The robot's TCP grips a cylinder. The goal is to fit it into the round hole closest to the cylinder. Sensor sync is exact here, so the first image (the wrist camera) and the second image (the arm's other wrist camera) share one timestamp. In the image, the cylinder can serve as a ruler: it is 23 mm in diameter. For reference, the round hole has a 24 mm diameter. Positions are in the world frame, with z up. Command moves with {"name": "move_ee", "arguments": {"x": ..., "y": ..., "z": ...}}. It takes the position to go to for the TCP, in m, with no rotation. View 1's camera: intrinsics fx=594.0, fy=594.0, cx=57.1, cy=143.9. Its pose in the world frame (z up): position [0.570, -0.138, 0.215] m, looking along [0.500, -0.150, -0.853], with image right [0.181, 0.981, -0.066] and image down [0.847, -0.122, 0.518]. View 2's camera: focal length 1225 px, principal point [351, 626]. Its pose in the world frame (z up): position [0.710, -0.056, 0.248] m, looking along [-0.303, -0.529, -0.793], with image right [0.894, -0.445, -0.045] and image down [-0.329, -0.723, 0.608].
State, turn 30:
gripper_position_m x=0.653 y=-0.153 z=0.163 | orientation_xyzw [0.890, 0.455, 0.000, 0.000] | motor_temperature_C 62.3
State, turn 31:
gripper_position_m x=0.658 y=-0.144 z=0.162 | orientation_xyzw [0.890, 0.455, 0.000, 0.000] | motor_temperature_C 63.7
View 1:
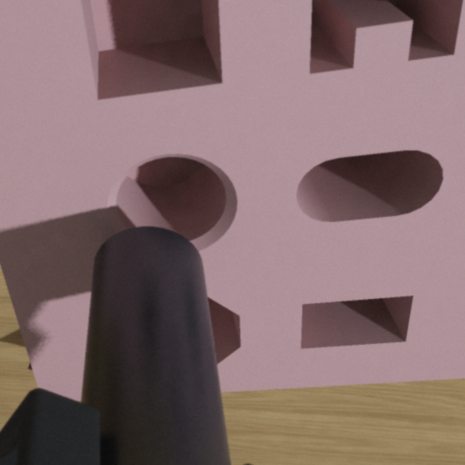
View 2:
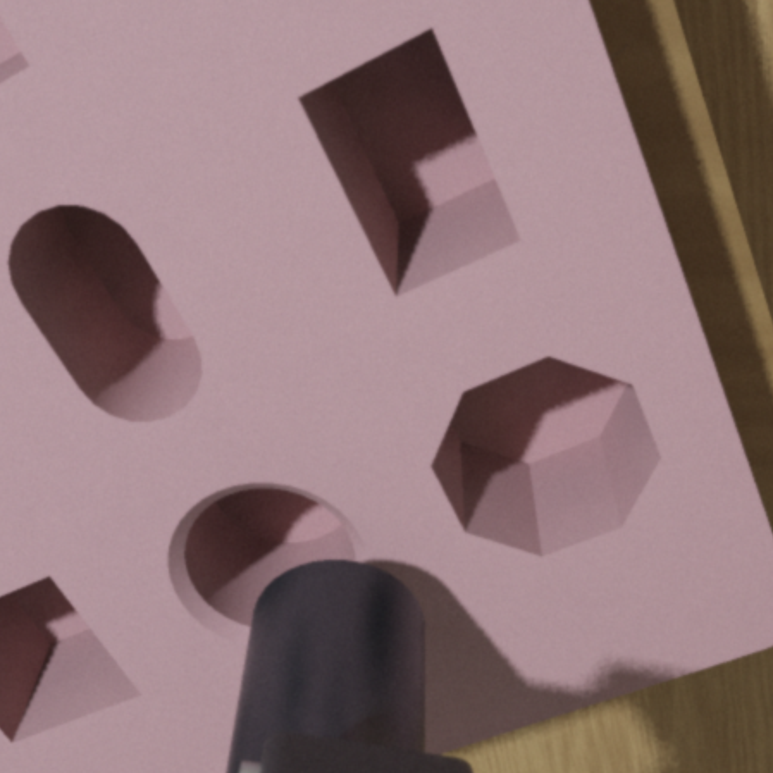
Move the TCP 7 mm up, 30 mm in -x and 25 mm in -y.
{"name": "move_ee", "arguments": {"x": 0.628, "y": -0.169, "z": 0.169}}
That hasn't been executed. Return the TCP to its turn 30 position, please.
{"name": "move_ee", "arguments": {"x": 0.653, "y": -0.153, "z": 0.163}}
